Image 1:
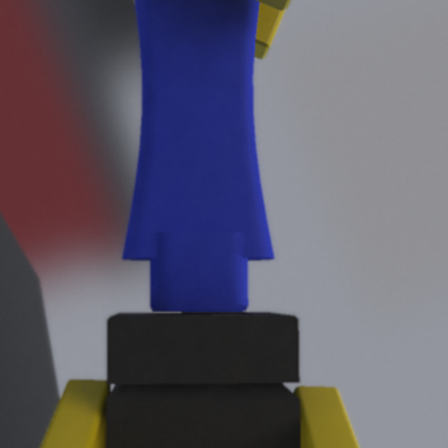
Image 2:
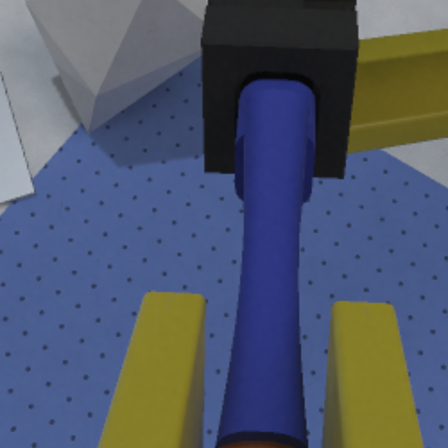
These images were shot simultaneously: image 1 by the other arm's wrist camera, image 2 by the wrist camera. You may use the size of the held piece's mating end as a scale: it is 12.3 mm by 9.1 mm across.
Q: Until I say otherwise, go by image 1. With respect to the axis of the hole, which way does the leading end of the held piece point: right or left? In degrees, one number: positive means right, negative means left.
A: 0
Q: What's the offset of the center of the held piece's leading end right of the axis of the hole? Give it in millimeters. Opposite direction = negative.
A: 0
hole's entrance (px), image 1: [198, 313]
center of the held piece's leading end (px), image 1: [198, 311]
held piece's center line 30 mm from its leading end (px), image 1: [197, 77]
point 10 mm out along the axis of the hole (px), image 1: [198, 234]
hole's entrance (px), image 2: [276, 115]
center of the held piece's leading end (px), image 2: [276, 117]
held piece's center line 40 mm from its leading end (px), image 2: [264, 401]
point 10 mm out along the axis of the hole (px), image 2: [274, 171]
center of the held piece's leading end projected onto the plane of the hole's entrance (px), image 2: [276, 115]
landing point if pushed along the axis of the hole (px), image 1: [198, 313]
